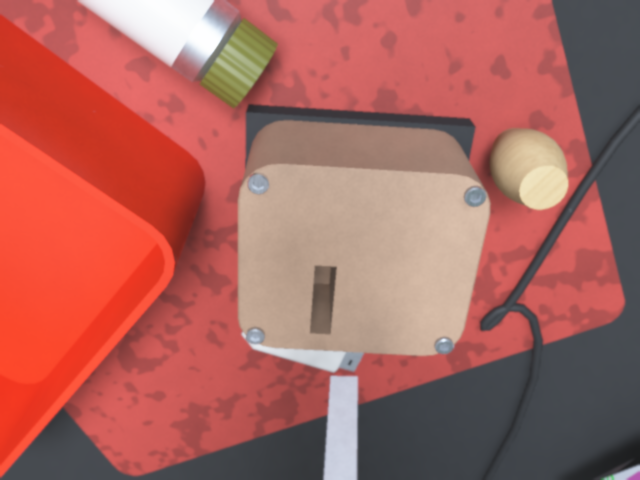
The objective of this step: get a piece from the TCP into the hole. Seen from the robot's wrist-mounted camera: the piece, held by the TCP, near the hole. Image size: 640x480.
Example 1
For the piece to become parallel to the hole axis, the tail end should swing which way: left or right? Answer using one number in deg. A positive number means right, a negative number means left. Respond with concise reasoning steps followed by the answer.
Tip at (344, 415)
10 mm back along its center line: (343, 448)
If it were straight, that would be at (346, 448)
The difference has a component of 2.8 px left
At about 4.53 px/mm, that's 2.8 / 4.53 = 0.6 mm
Its tail end leans asin(0.6 / 10) = 3° that way, so its tip points right
Answer: 3
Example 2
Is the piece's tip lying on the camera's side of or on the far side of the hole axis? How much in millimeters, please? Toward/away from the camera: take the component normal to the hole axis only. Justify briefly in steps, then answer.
Tip at (344, 415), hole at (322, 301)
Gap along the axis ≈ 44.3 mm
Pushed straight in, it lands at (338, 305)
Its miss has a component of 4.9 px away from the camera
Scale that way ≈ 2.77 px/mm
Offset = 4.9 / 2.77 = 1.8 mm
Answer: far side, 1.8 mm
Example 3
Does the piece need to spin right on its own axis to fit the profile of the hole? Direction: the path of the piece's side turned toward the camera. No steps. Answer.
yes
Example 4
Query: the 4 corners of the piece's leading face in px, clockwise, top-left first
(330, 375), (357, 376), (357, 451), (332, 450)
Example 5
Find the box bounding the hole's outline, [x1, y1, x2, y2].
[309, 265, 337, 334]
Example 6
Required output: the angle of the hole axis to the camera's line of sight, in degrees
35°
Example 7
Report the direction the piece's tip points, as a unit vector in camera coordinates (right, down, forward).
[0.06, -0.48, 0.87]
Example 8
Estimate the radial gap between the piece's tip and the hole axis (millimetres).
5.0 mm
